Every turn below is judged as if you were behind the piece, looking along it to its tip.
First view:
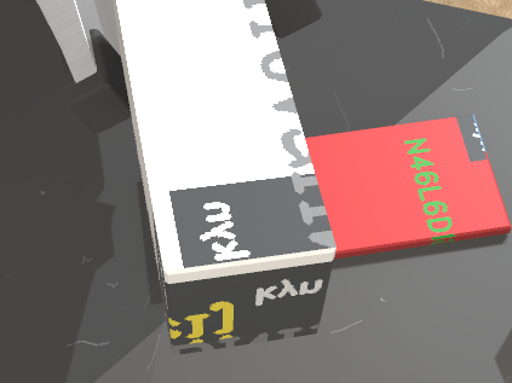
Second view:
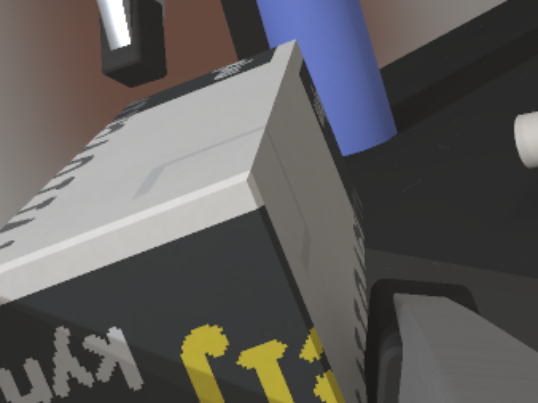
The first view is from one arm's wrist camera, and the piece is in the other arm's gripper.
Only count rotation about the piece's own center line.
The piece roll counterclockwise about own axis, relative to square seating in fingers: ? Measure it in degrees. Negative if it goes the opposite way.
+26
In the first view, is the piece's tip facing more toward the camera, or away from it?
Toward
